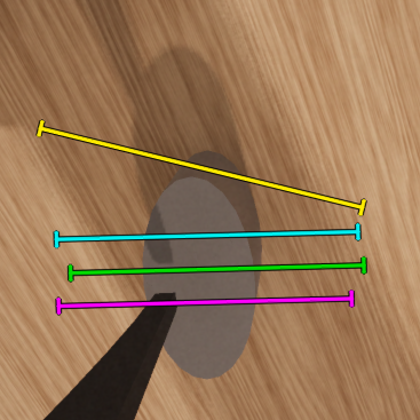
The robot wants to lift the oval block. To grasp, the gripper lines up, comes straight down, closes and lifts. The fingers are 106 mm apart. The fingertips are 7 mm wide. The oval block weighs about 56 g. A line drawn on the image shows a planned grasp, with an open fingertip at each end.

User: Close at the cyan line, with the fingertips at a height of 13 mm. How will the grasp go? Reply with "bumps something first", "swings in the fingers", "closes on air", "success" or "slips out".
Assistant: success
